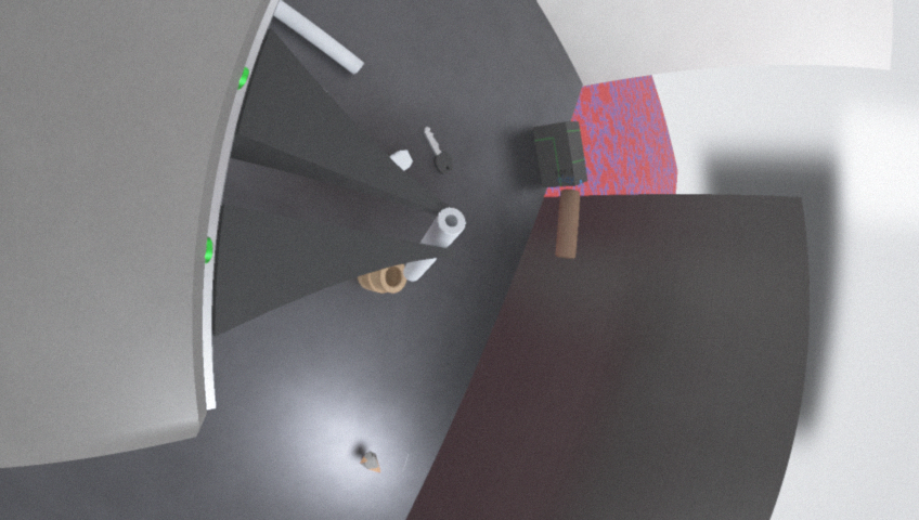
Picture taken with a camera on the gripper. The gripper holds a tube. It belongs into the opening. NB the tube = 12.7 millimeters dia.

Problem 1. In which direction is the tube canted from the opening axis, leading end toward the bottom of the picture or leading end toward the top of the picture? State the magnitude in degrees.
Down, 13.3 degrees
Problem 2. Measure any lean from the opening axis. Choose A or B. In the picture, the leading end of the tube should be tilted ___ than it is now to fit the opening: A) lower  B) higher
B
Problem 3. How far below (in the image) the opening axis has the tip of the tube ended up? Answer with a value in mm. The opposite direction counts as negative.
-5.3
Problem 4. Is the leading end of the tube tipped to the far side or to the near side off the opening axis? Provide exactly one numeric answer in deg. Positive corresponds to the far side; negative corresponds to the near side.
31.0
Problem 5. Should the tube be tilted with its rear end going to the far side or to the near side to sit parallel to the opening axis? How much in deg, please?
Far side, 31.0 degrees
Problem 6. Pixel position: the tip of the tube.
(412, 272)
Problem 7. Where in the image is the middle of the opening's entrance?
(394, 276)
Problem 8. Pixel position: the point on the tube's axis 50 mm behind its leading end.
(426, 253)
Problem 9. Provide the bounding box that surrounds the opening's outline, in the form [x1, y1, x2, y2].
[385, 266, 402, 286]
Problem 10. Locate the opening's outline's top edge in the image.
(395, 266)
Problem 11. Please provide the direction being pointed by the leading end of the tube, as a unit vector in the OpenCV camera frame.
[-0.29, 0.25, 0.92]
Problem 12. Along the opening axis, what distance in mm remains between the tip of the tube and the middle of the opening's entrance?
21.5 mm
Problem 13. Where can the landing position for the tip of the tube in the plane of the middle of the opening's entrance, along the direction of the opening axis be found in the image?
(394, 269)
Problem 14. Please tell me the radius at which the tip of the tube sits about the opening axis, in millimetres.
5.3 mm
